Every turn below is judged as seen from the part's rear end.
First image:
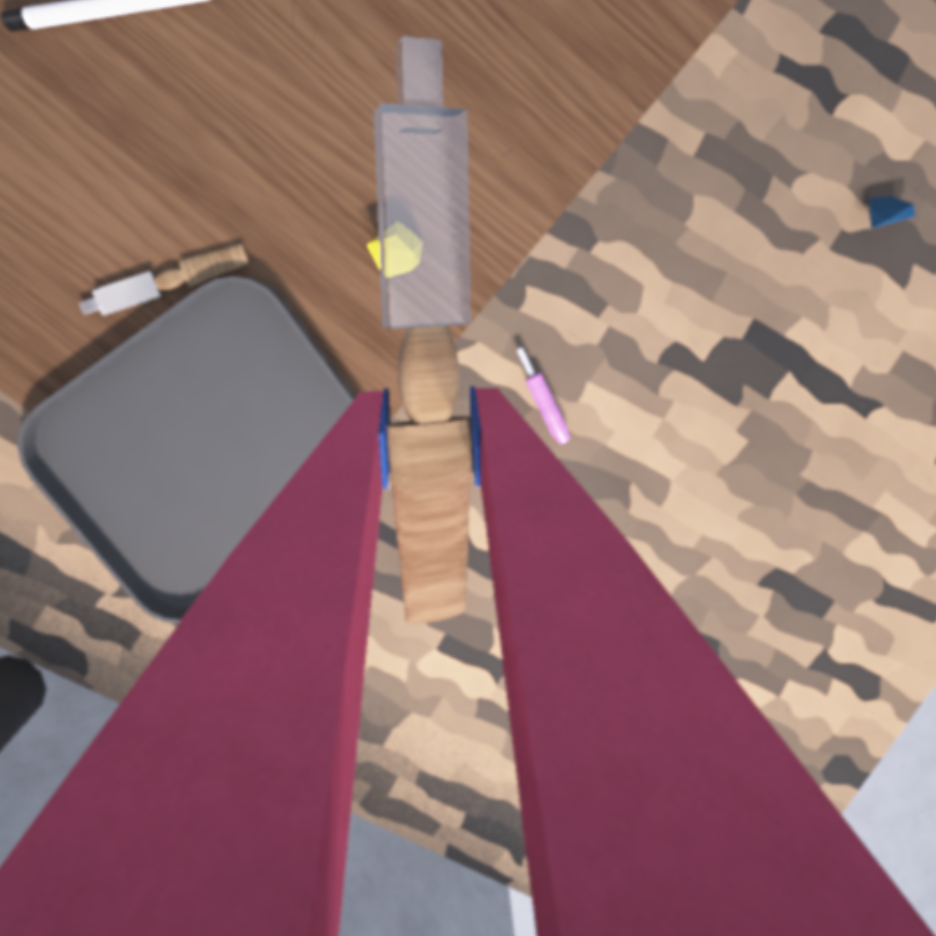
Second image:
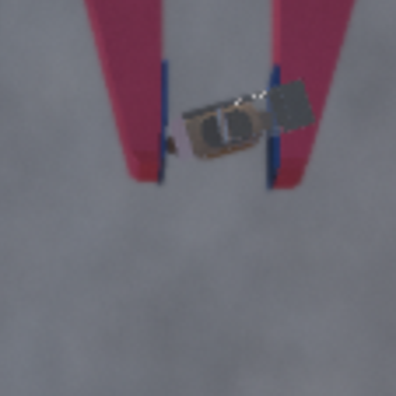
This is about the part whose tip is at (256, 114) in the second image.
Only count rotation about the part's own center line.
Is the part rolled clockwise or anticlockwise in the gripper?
clockwise

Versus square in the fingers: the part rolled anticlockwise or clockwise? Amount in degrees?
18.6° clockwise
